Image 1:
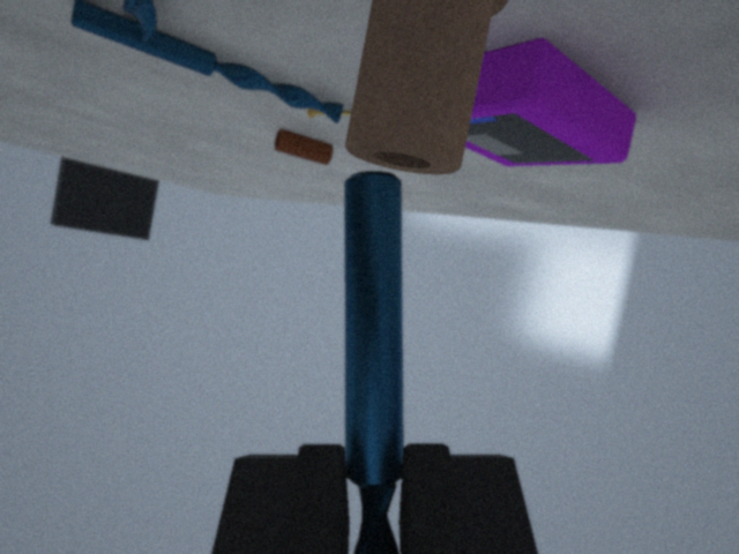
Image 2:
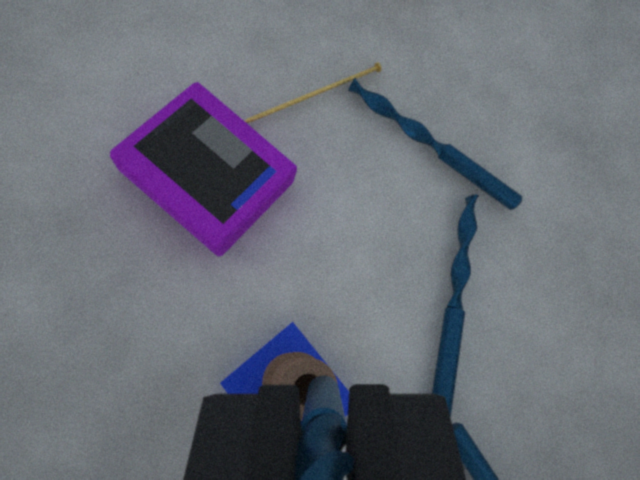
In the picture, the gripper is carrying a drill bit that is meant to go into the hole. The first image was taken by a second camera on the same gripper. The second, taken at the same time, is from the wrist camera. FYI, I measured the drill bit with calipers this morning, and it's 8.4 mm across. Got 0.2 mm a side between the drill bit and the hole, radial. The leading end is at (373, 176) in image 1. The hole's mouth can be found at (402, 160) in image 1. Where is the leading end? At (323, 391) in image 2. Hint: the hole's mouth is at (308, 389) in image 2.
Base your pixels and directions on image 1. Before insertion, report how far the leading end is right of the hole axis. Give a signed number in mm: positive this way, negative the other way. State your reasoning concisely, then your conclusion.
Leading end at (373, 176), hole at (402, 160)
Gap along the axis ≈ 3.2 mm
Pushed straight in, it lands at (377, 155)
Its miss has a component of 25.3 px left
Scale that way ≈ 6.87 px/mm
Offset = 25.3 / 6.87 = 3.7 mm
Final answer: -3.7
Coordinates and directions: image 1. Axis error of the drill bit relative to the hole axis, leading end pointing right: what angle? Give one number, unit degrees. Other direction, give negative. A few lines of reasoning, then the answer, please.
Leading end at (373, 176)
50 mm back along its center line: (374, 529)
If it were straight, that would be at (309, 507)
The difference has a component of 66.4 px right
At about 6.9 px/mm, that's 66.4 / 6.9 = 9.6 mm
Its rear end leans asin(9.6 / 50) = 11° that way, so its leading end points left
Final answer: -11
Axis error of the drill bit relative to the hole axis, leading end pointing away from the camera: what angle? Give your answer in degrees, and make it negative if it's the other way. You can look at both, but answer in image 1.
+5
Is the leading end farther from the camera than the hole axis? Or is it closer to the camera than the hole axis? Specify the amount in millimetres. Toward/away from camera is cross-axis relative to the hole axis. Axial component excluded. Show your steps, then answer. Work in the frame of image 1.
Leading end at (373, 176), hole at (402, 160)
Gap along the axis ≈ 3.2 mm
Pushed straight in, it lands at (377, 155)
Its miss has a component of 0.2 px closer to the camera
Scale that way ≈ 1.44 px/mm
Offset = 0.2 / 1.44 = 0.1 mm
Final answer: 0.1 mm closer
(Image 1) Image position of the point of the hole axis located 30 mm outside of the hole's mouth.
(363, 360)
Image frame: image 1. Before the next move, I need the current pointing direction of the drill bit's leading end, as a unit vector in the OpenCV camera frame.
[0.00, -1.00, 0.05]
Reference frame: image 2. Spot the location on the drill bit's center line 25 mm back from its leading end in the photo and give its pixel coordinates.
(323, 411)
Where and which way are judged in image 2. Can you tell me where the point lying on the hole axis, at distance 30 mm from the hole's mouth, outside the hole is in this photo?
(331, 399)
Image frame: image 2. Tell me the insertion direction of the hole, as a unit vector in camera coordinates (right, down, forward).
[-0.19, 0.27, 0.95]
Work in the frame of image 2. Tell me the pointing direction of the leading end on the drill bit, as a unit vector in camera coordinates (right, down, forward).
[0.01, 0.18, 0.98]
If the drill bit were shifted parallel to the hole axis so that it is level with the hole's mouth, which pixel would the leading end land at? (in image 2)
(321, 390)
